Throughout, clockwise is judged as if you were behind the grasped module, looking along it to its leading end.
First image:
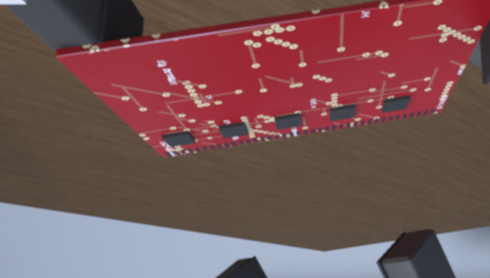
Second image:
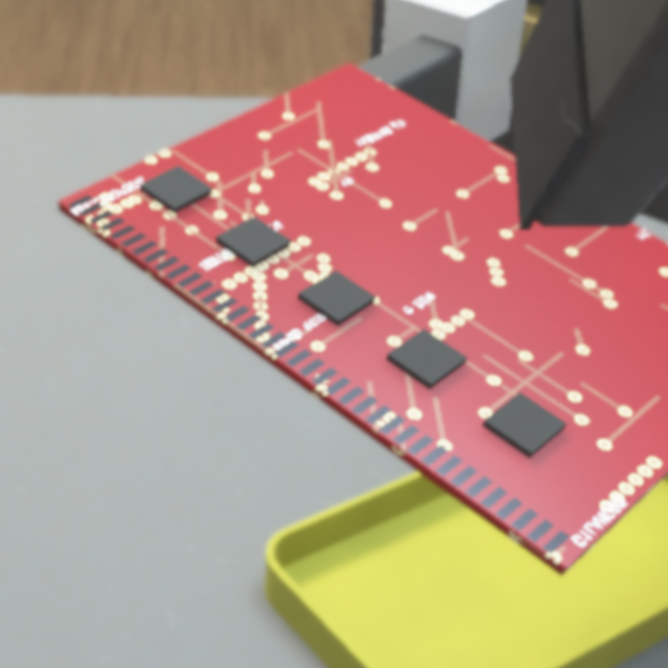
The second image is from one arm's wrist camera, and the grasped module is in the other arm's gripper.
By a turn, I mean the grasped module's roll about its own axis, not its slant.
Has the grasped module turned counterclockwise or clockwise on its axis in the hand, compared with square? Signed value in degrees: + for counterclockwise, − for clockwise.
9.5
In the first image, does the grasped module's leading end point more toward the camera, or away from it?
away
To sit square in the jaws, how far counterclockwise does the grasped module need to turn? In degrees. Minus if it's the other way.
-9.5
